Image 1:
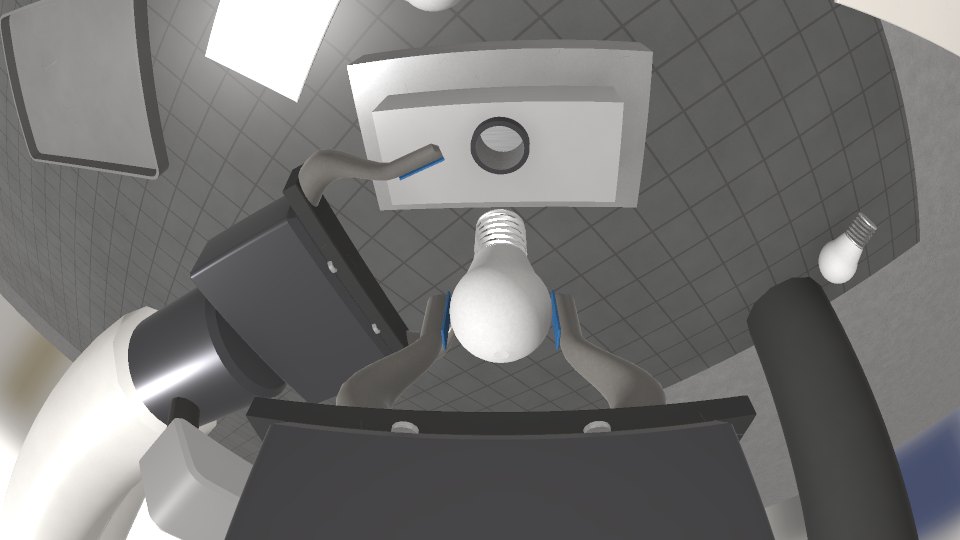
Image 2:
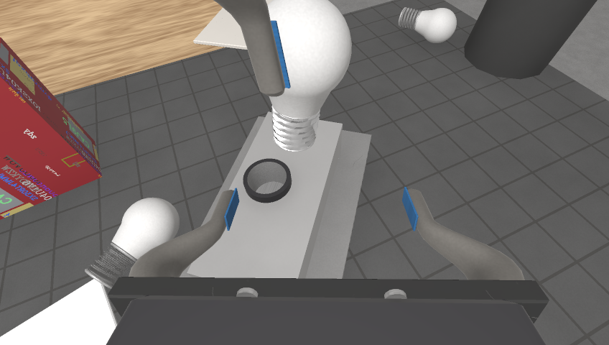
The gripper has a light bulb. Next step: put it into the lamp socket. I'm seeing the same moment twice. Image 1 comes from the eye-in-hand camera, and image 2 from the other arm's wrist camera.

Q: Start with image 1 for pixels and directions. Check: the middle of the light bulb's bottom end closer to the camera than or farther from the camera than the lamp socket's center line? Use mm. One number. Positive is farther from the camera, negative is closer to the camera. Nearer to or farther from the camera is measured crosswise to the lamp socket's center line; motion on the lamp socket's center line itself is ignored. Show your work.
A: Image 1: leading end at [500, 226], lamp socket at [499, 148]
Image 2: leading end at [293, 136], lamp socket at [266, 177]
Let g be the gap along the axis, d the offset away from image 1's camera, and s the offset to the right in image 1
s ≈ 3.5 mm
In image 1 it looks 26.0 mm out along the axis: 0.41 g + 0.91 d - 0.02 s = 26.0
In image 2 it looks 12.3 mm out along the axis: 0.6 g - 0.53 d + 0.6 s = 12.3
Solving: g = 30.3 mm, d = 15.0 mm
Final answer: 15.0
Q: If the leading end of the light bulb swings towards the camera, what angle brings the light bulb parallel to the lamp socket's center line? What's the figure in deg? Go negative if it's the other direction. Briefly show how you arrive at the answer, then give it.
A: Leading end at [500, 226]
30 mm back along its center line: [500, 296]
If it were straight, that would be at [493, 287]
The difference has a component of 8.5 px farther from the camera
At about 2.52 px/mm, that's 8.5 / 2.52 = 3.4 mm
Its rear end leans asin(3.4 / 30) = 7° that way, so its leading end points closer to the camera
Final answer: -7
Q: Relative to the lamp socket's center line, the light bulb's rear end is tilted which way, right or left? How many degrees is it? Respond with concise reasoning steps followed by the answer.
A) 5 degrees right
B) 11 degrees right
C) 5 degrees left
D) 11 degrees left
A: Leading end at [500, 226]
30 mm back along its center line: [500, 296]
If it were straight, that would be at [493, 287]
The difference has a component of 8.4 px right
At about 3.5 px/mm, that's 8.4 / 3.5 = 2.4 mm
Its rear end leans asin(2.4 / 30) = 5° that way, so its leading end points left
Final answer: A
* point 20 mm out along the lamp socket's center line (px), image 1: [496, 172]
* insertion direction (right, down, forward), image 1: [0.10, -0.65, 0.75]
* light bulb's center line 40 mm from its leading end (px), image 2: [302, 34]
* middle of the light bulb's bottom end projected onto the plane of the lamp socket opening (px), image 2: [298, 181]
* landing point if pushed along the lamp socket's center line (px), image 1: [504, 183]
